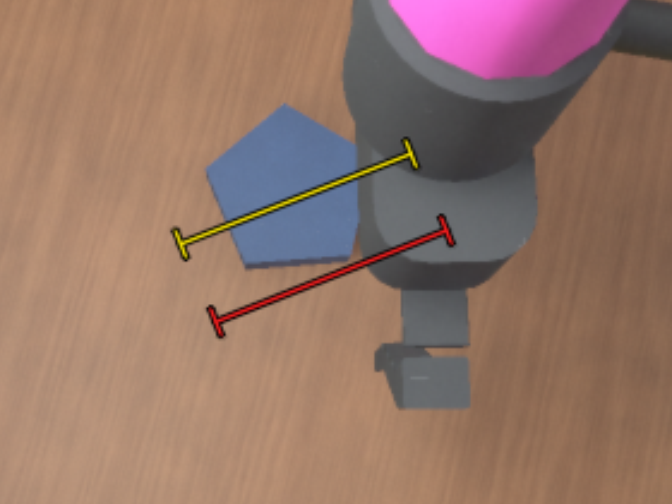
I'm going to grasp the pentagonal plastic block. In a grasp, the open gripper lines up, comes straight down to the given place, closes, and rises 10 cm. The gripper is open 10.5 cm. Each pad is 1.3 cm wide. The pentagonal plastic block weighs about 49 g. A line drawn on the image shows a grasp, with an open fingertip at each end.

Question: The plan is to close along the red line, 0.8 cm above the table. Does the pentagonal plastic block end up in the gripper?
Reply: No.
